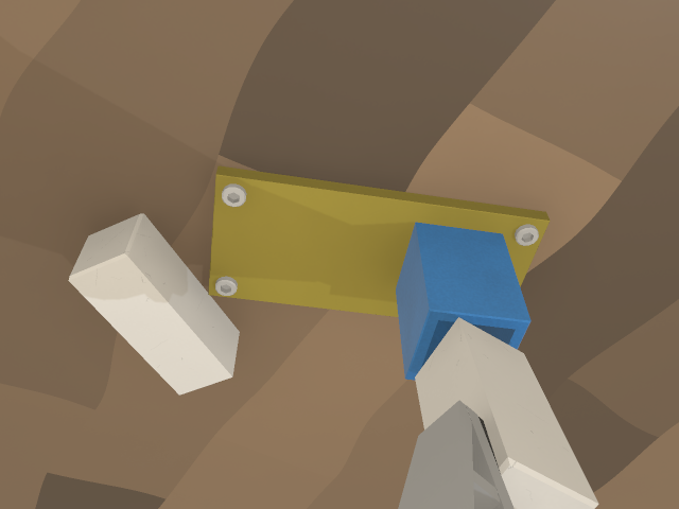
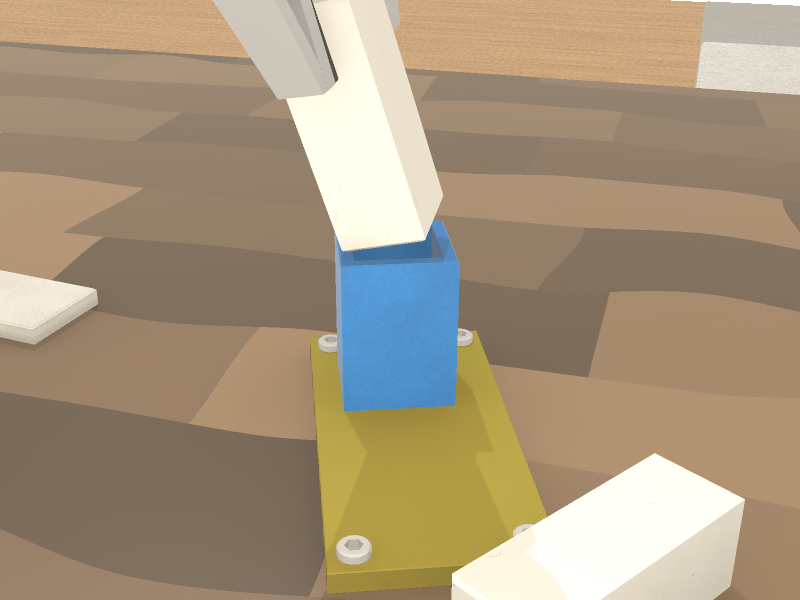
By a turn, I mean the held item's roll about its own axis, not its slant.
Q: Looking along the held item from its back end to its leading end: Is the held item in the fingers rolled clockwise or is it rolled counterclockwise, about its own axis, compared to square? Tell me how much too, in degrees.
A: counterclockwise, 12 degrees

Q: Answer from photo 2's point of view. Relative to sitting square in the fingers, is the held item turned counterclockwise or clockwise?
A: counterclockwise

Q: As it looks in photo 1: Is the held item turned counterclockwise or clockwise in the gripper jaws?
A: counterclockwise

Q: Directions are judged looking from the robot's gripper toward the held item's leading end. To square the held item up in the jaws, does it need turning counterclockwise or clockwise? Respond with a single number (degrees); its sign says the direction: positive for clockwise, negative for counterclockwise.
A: +12
